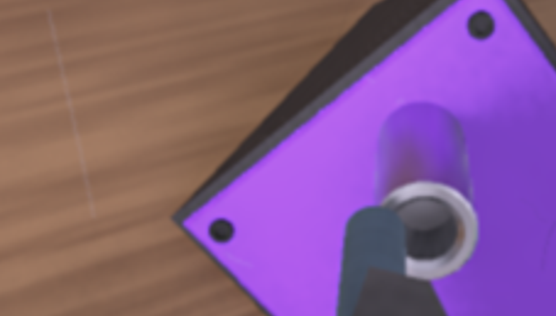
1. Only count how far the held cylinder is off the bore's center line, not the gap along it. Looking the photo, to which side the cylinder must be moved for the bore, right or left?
Right

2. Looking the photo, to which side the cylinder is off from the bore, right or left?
Left

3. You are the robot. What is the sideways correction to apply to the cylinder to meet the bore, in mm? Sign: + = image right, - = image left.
+8 mm

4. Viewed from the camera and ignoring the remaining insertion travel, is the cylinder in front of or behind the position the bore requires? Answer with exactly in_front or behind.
in_front

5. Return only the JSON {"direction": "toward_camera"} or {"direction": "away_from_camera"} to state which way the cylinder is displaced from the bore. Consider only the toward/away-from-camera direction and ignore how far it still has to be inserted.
{"direction": "toward_camera"}
